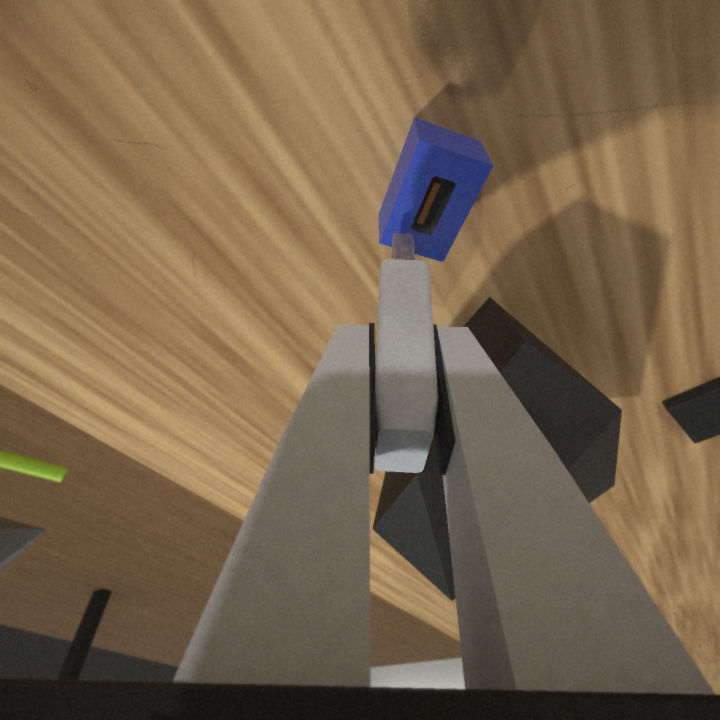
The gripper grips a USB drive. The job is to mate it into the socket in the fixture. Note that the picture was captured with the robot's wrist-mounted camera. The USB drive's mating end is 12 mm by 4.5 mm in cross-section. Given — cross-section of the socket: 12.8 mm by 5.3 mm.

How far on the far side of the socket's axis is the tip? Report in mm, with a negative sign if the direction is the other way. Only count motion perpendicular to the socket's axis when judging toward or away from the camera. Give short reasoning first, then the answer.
Tip at (401,255), socket at (432,207)
Gap along the axis ≈ 3.6 mm
Pushed straight in, it lands at (400,246)
Its miss has a component of 32.2 px to the far side
Scale that way ≈ 4.05 px/mm
Offset = 32.2 / 4.05 = 8.0 mm
Answer: +8.0
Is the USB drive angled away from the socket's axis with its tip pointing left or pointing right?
Right
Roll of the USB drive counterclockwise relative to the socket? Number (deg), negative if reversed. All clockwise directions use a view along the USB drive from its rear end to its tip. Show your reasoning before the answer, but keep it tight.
Across its tip, its midline runs from (391,254) to (411,255)
Matched to the socket, that would run from (392,252) to (410,257)
So it's rolled about 17° counterclockwise
Answer: +17
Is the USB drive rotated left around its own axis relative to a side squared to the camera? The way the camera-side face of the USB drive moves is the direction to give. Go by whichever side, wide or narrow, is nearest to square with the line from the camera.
No
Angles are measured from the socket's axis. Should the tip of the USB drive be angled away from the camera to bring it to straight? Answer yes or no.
yes
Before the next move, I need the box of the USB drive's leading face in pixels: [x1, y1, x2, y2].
[389, 232, 414, 275]
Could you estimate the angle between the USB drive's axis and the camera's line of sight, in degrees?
39°
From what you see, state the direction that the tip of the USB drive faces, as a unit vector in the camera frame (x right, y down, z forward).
[0.05, -0.79, 0.61]
